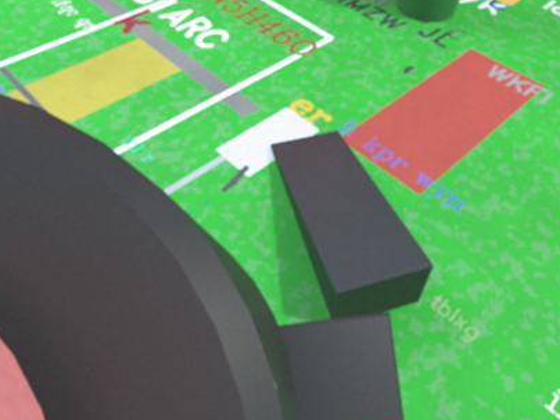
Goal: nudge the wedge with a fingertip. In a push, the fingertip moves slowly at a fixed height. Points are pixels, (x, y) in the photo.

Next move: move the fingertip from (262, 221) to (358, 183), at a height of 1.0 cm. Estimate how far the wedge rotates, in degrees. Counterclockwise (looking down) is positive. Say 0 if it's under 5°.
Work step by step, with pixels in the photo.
In the photo, it goes mostly right.
The center of mass is at (347, 226).
The push's line passes above the center of mass.
Pushing right, above the center of mass, turns it clockwise.
Answer: -45
